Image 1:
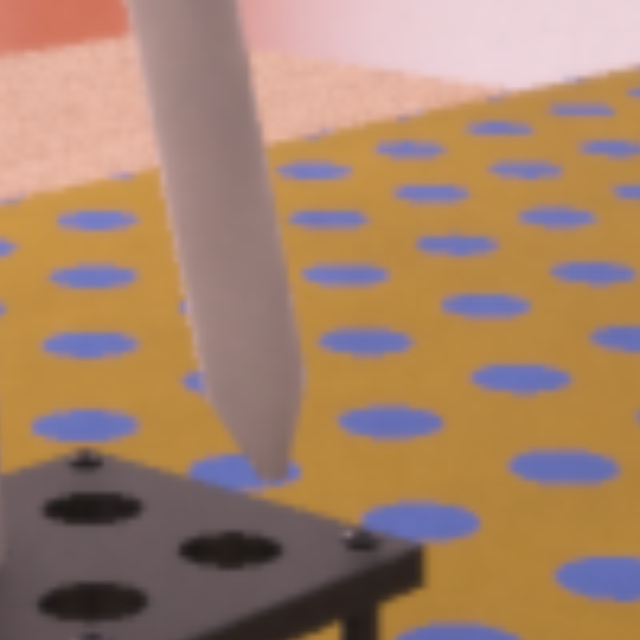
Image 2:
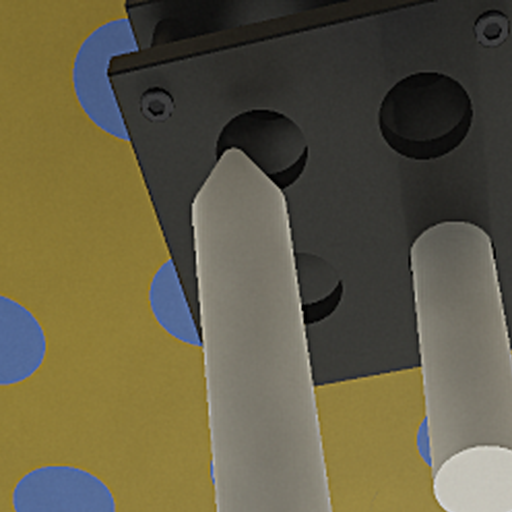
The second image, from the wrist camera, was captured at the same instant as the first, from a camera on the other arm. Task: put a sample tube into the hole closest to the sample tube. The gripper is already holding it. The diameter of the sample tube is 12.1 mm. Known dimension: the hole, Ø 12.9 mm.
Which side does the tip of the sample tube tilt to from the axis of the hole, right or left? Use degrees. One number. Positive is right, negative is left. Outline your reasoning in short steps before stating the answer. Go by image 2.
Tip at [233, 157]
50 mm back along its center line: [265, 439]
If it were straight, that would be at [212, 386]
The difference has a component of 57.8 px right
At about 9.23 px/mm, that's 57.8 / 9.23 = 6.3 mm
Its back end leans asin(6.3 / 50) = 7° that way, so its tip points left
Answer: -7
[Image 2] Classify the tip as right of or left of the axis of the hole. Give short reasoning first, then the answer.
Tip at [233, 157], hole at [261, 152]
Gap along the axis ≈ 9.2 mm
Pushed straight in, it lands at [236, 125]
Its miss has a component of 27.5 px left
Scale that way ≈ 7.16 px/mm
Offset = 27.5 / 7.16 = 3.8 mm
Answer: Left
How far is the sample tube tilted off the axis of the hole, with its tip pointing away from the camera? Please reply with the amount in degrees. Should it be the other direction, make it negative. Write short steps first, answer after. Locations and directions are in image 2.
Tip at [233, 157]
50 mm back along its center line: [265, 439]
If it were straight, that would be at [212, 386]
The difference has a component of 54.5 px away from the camera
At about 7.25 px/mm, that's 54.5 / 7.25 = 7.5 mm
Its back end leans asin(7.5 / 50) = 9° that way, so its tip points toward the camera
Answer: -9
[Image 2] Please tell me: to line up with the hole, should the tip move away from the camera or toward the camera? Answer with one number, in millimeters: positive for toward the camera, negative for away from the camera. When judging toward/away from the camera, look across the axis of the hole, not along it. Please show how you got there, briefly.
Image 2: tip at [233, 157], hole at [261, 152]
Image 1: tip at [273, 478], hole at [230, 550]
Let g be the gap along the axis, d the offset away from image 2's camera, and s the offset to the right in image 2
s ≈ -3.8 mm
In image 2 it looks 0.9 mm out along the axis: 0.47 g + 0.88 d + 0.02 s = 0.9
In image 1 it looks 8.2 mm out along the axis: 0.94 g + 0.29 d - 0.16 s = 8.2
Solving: g = 9.3 mm, d = -3.8 mm
Answer: -3.8
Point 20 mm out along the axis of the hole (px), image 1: [228, 384]
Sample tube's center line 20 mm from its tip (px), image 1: [240, 307]
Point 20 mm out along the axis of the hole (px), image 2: [257, 226]
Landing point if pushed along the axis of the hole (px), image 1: [274, 553]
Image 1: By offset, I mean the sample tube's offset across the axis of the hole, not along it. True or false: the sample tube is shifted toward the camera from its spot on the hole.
True
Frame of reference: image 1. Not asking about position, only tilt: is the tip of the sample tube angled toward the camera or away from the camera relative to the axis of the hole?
Toward
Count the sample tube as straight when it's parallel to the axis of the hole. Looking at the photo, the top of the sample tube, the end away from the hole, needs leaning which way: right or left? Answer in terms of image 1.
right
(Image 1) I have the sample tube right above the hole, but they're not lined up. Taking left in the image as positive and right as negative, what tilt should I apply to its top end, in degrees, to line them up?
-11°
